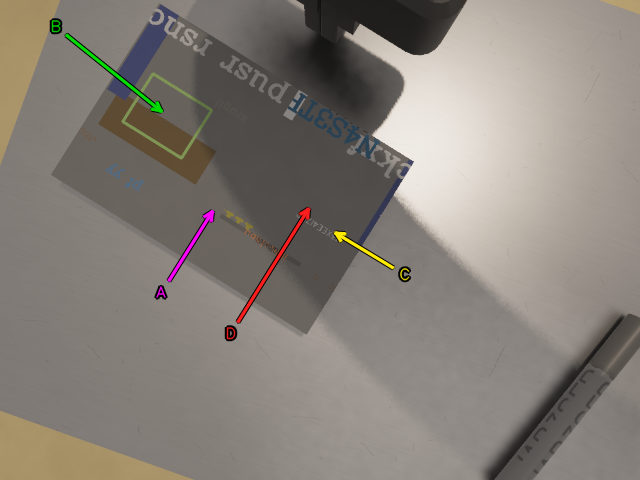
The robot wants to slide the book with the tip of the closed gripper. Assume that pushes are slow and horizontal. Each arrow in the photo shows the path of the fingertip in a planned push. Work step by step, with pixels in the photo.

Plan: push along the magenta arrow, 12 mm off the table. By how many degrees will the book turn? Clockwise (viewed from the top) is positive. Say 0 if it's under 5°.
Center of mass: (235, 170)
Path: (169, 280) to (212, 211)
Looking along the push, its line passes 2 mm right of the center of mass.
That leaves almost no lever to turn it.
Answer: 0
